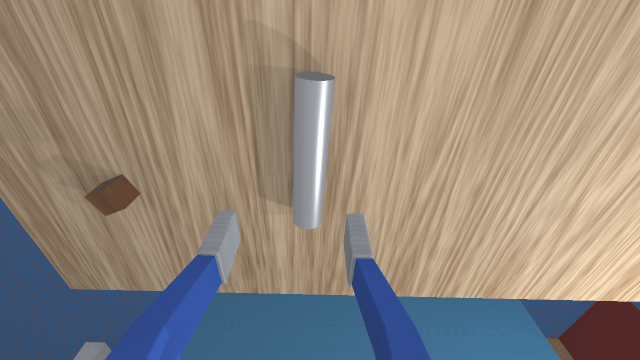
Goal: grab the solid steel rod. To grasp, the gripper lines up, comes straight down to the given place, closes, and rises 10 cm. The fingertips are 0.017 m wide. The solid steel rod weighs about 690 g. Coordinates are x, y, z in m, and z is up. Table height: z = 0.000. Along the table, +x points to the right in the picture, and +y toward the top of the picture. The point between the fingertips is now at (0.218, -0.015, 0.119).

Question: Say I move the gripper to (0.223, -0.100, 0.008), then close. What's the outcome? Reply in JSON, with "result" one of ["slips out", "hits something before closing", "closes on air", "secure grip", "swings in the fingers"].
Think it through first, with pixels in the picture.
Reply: Open fingertips: (285, 212) and (336, 213)
Their height above the table: 0.008 m
Way in: clear.
The fingers overlap it by 0.021 m from their tips.
Width at the pads: 0.028 m
Once gripped, the pads press on it head-on.
Weight: about 690 g
Center of mass: (310, 159), 0.065 m horizontally from the middle of where it's gripped
That's more twist than the pads can resist.
Answer: {"result": "swings in the fingers"}

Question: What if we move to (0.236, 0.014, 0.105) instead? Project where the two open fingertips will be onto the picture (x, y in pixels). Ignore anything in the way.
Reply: (273, 158) and (383, 161)

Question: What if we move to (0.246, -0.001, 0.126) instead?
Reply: (294, 213) and (412, 215)
